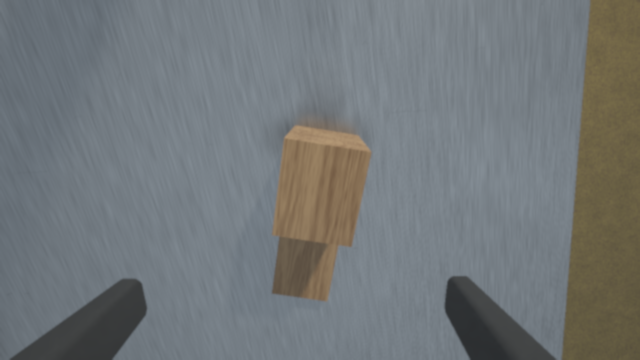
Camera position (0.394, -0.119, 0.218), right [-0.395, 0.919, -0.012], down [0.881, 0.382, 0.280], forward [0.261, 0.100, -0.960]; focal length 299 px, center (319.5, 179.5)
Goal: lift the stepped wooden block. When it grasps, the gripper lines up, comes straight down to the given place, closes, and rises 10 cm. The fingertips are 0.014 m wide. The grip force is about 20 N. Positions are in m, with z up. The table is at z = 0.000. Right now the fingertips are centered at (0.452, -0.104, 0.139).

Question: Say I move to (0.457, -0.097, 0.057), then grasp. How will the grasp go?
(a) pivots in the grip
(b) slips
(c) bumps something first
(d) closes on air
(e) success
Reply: e

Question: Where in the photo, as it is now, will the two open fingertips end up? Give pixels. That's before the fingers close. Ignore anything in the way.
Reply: (234, 214) and (395, 212)

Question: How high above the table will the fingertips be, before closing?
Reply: 0.057 m

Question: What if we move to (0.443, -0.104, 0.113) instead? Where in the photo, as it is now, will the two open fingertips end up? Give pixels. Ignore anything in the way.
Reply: (189, 232) and (431, 229)

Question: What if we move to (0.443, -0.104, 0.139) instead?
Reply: (151, 272) and (460, 270)
